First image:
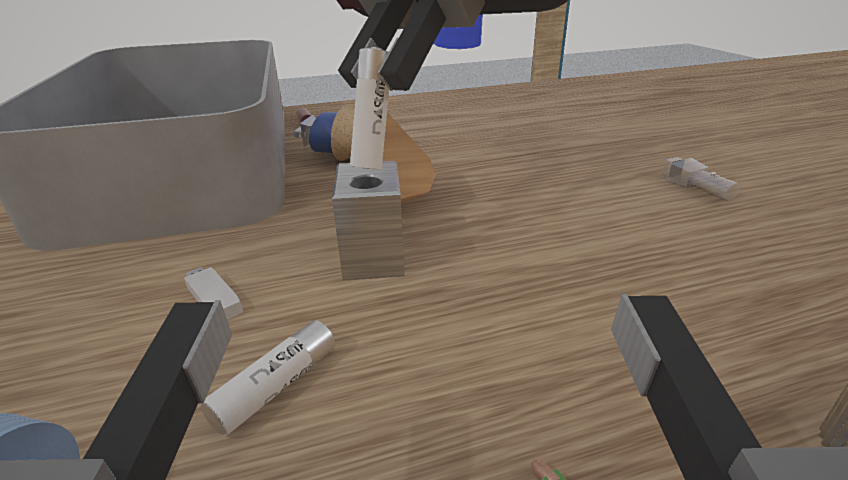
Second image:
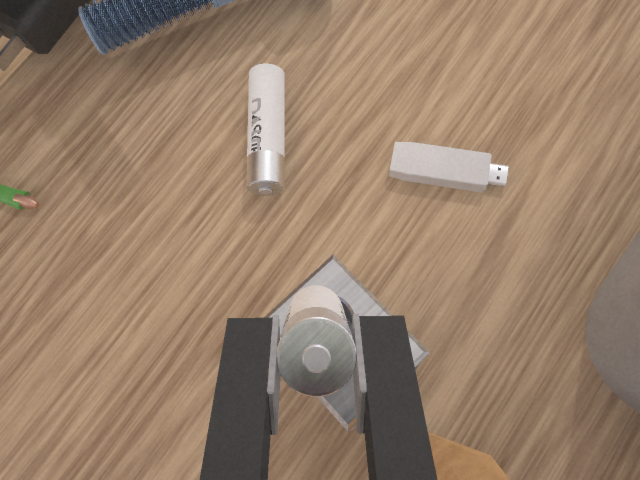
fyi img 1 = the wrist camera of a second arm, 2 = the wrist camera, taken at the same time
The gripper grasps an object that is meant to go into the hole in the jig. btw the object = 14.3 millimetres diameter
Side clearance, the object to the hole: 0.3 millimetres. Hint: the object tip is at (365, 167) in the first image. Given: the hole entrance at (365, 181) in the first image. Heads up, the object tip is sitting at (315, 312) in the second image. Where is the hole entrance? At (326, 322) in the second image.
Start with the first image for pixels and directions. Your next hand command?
Swing the object's rear end 10 degrees left and 18 degrees to the near side, pivoting on its leading end. Shift the object 1 mm left and 3 mm to the far side. Then slide it straight in.
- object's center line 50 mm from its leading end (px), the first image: (376, 51)
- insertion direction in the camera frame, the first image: [0.02, 0.85, 0.52]
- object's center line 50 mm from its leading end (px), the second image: (316, 357)
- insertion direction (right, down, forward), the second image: [0.09, 0.29, 0.95]
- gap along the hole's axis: 8 mm
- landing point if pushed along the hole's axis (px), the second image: (318, 317)
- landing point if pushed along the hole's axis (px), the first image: (367, 183)
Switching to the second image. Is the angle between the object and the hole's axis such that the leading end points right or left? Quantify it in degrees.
left, 5 degrees
